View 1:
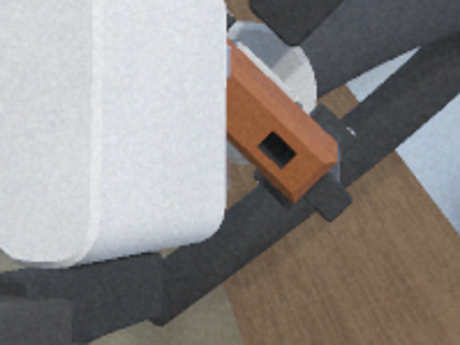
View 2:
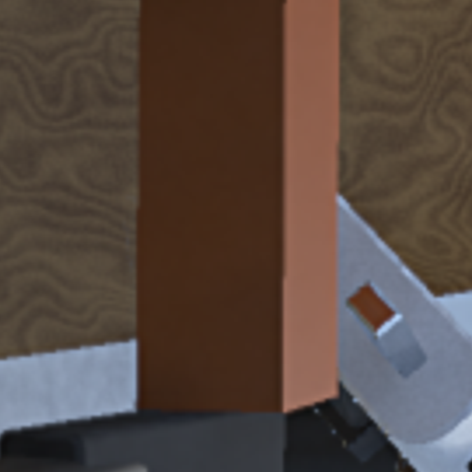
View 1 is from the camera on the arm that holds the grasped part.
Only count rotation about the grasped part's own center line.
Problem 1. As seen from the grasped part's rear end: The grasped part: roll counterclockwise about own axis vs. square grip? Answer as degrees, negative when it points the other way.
0
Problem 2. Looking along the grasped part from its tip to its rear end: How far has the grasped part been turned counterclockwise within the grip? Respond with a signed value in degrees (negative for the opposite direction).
0
